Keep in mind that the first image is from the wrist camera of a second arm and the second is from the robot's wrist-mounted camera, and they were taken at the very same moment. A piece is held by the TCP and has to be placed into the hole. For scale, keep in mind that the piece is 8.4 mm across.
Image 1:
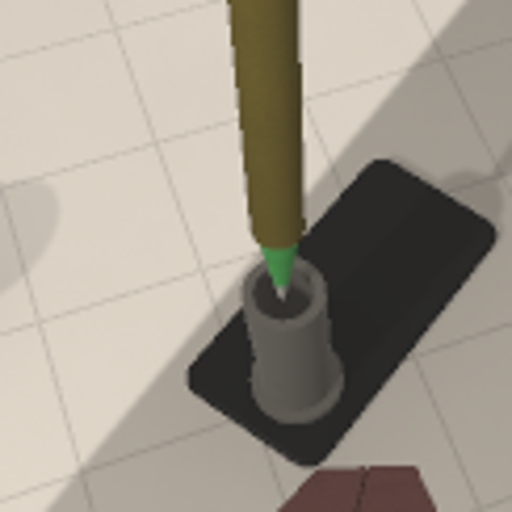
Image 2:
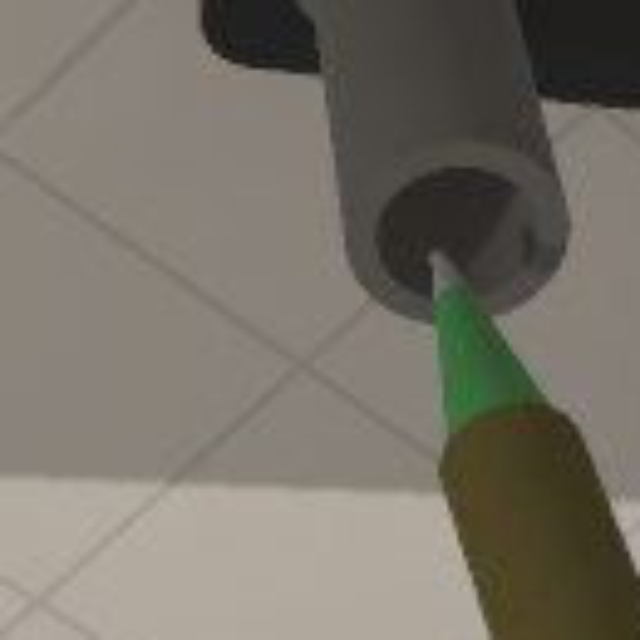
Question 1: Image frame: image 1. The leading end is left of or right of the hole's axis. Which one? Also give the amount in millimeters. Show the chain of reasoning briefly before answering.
Leading end at (282, 297), hole at (283, 292)
Gap along the axis ≈ 1.2 mm
Pushed straight in, it lands at (282, 300)
Its miss has a component of 2.1 px left
Scale that way ≈ 6.02 px/mm
Offset = 2.1 / 6.02 = 0.3 mm
Answer: Left, 0.3 mm

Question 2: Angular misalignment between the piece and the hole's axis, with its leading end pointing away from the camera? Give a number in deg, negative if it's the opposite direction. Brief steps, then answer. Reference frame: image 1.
If it were straight, the piece would be seen about 28° from end-on
It's seen about 33° from end-on
Its tail end leans 33 - 28 = 5° away from the camera, so its leading end points toward the camera
Answer: -5

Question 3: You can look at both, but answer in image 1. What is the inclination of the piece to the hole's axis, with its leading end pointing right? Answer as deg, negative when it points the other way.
-3

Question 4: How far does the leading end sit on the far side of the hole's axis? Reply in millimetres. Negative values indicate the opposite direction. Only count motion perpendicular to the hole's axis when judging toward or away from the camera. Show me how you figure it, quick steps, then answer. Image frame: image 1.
Image 1: leading end at (282, 297), hole at (283, 292)
Image 2: leading end at (437, 255), hole at (457, 235)
Let g be the gap along the axis, d the offset away from image 1's camera, and s the offset to the right in image 1
s ≈ -0.3 mm
In image 1 it looks -0.7 mm out along the axis: 0.47 g + 0.88 d = -0.7
In image 2 it looks 1.0 mm out along the axis: 0.6 g - 0.35 d + 0.72 s = 1.0
Solving: g = 1.2 mm, d = -1.4 mm
Answer: -1.4
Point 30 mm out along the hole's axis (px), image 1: (267, 195)
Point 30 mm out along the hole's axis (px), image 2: (525, 579)
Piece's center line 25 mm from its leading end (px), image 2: (537, 531)
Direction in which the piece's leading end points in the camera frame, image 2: [-0.13, -0.44, 0.89]
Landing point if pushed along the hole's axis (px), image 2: (435, 243)

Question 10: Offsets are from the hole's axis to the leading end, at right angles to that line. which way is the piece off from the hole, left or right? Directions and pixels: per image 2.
left

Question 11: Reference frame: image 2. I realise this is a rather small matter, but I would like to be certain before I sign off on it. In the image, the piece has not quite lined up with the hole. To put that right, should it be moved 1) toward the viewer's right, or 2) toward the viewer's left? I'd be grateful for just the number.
1
